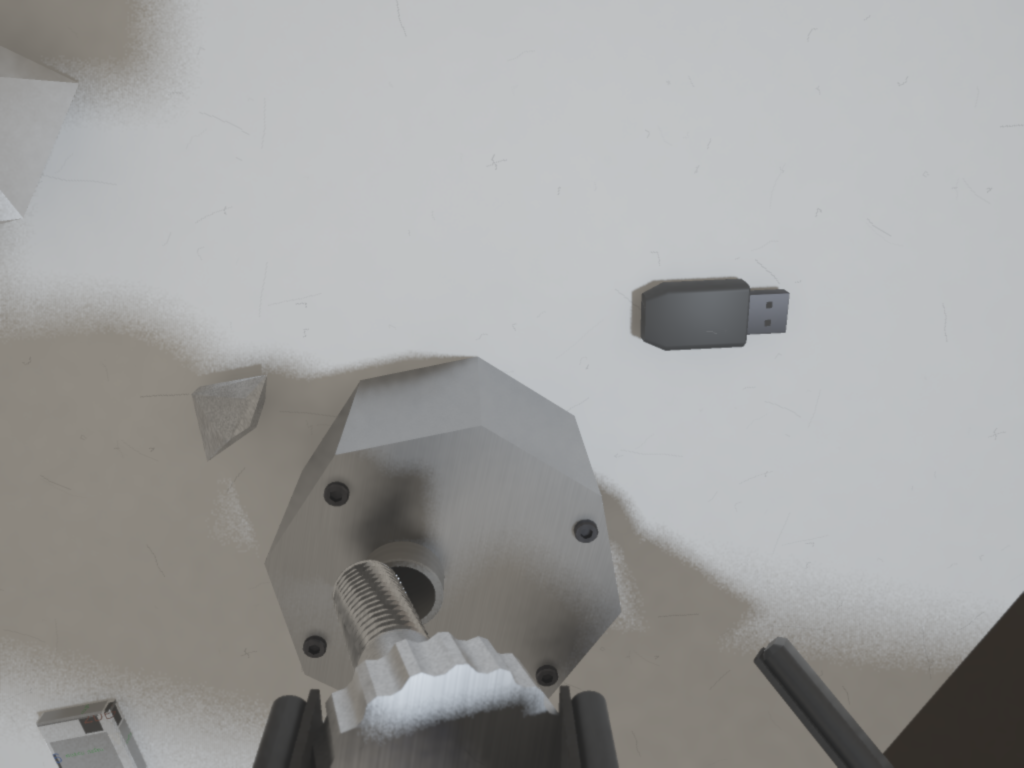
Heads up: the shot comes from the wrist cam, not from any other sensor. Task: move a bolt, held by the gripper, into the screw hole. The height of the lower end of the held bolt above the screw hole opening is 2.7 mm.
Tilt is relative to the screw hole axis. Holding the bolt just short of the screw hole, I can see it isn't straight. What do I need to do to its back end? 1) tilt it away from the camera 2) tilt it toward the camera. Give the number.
1

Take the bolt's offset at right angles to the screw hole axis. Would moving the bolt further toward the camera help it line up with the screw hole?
No

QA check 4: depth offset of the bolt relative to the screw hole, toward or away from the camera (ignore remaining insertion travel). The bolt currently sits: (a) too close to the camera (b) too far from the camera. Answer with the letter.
a
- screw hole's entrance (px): (400, 596)
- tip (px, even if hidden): (365, 590)
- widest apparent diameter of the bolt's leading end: 64 px
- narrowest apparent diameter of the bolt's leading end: 56 px
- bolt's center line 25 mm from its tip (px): (384, 635)
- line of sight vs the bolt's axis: 23.2°
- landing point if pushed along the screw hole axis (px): (366, 583)
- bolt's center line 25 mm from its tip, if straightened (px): (351, 662)
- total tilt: 20.3°
